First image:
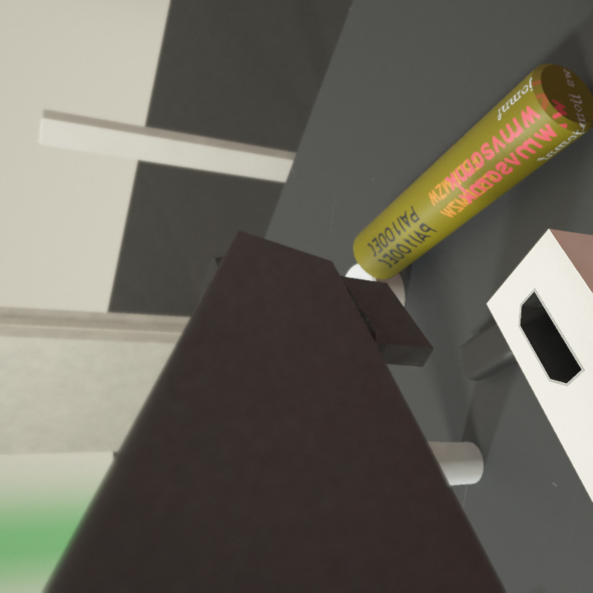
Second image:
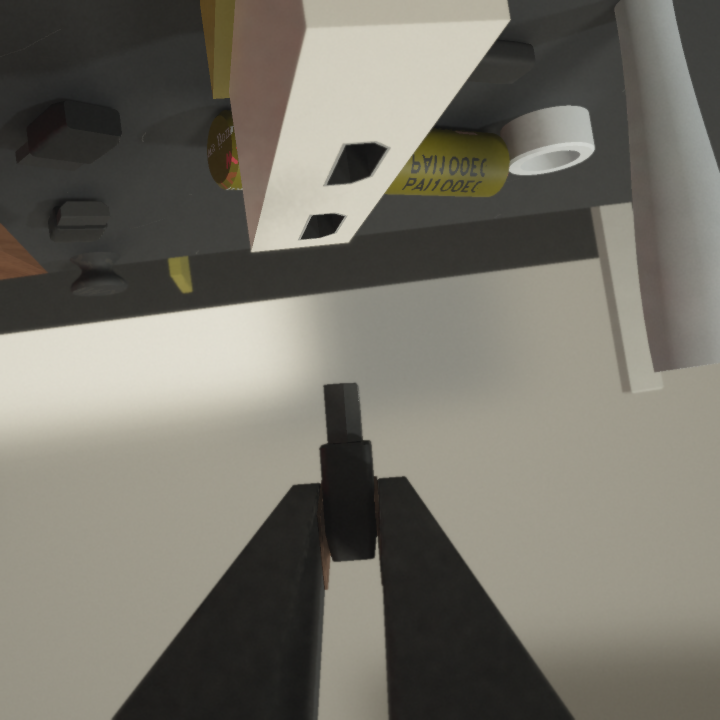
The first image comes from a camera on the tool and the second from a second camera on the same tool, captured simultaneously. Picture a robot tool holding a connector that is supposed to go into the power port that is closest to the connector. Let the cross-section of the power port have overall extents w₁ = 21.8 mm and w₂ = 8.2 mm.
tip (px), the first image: (401, 328)
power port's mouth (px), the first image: (545, 340)
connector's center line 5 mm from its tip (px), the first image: (380, 326)
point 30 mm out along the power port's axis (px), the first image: (433, 333)
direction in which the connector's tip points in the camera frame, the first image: [0.89, 0.12, 0.45]
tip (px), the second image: (342, 385)
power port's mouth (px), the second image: (322, 226)
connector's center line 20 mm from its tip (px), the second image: (348, 471)
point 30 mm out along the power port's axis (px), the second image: (340, 351)
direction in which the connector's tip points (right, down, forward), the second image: [-0.08, -0.99, 0.08]
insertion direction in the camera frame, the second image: [-0.15, -0.99, 0.07]
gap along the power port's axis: 38.0 mm
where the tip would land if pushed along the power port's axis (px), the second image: (319, 226)
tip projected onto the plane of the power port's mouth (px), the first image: (547, 337)
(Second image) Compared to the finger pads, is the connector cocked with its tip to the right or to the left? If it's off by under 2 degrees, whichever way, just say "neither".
neither
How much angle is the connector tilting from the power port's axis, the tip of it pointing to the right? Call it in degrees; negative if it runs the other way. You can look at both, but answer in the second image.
+3.9
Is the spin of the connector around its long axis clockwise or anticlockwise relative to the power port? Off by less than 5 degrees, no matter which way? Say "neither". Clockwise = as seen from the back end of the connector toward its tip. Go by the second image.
anticlockwise
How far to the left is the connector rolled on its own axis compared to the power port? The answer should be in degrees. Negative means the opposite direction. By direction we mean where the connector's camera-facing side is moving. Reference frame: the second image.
+12.7
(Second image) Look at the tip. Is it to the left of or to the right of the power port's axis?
left
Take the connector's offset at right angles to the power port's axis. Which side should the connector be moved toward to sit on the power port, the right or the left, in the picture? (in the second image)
right
